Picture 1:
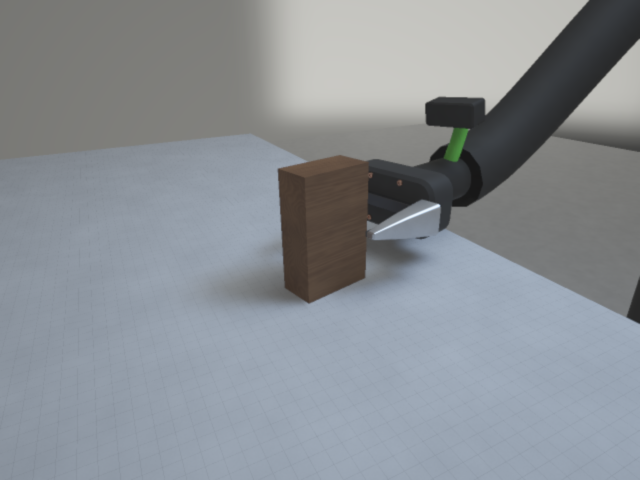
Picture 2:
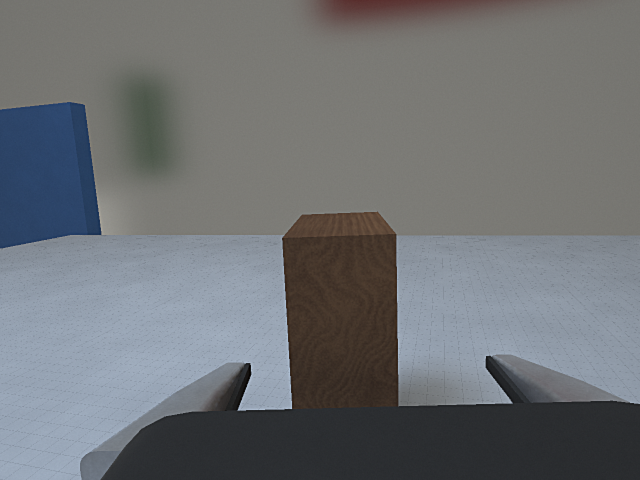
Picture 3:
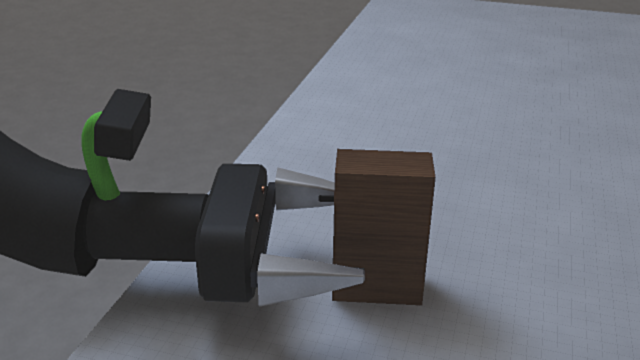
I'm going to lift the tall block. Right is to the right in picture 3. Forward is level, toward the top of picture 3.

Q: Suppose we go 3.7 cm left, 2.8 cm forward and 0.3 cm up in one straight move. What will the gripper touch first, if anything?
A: Nothing
